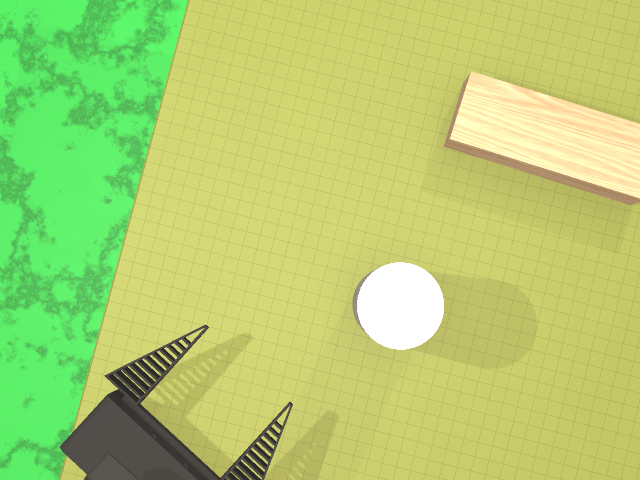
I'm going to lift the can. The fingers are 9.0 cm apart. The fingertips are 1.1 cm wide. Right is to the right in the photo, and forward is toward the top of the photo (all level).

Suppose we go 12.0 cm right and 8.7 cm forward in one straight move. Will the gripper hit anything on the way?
Yes.
